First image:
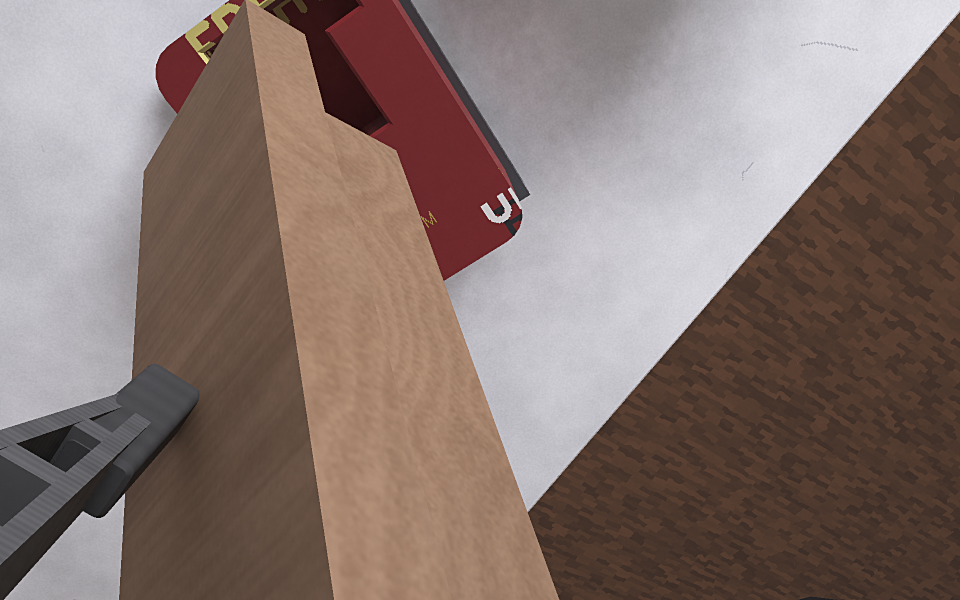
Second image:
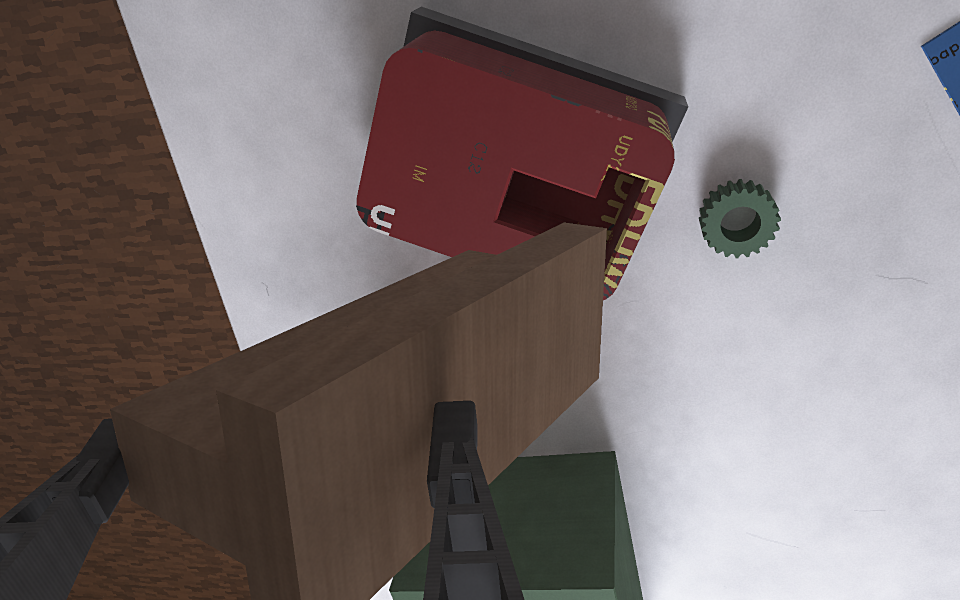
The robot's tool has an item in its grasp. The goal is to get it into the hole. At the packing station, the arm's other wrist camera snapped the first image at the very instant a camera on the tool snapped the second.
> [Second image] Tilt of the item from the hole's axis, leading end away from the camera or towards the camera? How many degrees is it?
5 deg away
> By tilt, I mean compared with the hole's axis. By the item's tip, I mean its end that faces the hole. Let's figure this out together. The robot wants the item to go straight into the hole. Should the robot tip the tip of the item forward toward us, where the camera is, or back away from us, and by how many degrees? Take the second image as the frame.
Forward toward us, 5 degrees.
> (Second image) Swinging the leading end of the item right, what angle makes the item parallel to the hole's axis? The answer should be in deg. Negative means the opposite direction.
-24
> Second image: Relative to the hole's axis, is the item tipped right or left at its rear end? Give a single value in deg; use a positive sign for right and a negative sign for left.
-24
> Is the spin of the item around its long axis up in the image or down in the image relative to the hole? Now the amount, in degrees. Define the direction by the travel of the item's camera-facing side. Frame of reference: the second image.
20 deg up
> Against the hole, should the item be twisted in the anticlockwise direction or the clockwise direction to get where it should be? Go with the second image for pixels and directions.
clockwise
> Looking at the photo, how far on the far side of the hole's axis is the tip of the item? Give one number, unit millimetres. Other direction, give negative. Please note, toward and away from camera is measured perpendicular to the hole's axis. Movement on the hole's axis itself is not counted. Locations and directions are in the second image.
-1.2
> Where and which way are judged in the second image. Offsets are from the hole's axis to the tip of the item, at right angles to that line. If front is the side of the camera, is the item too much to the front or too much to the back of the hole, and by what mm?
Too much to the front, 1.2 mm.
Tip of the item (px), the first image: (290, 139)
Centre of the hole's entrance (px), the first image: (314, 77)
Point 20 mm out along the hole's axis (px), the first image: (304, 89)
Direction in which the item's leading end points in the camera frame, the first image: [-0.28, -0.71, 0.65]
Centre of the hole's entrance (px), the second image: (562, 216)
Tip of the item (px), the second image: (532, 292)
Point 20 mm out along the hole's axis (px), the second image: (558, 240)
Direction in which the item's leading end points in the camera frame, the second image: [0.54, -0.30, 0.78]
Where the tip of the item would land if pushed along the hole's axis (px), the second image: (550, 210)
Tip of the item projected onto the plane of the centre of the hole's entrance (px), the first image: (324, 93)
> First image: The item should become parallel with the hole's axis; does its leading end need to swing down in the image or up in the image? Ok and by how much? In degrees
21 deg down
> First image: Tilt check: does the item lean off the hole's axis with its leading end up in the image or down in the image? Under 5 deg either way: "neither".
Up
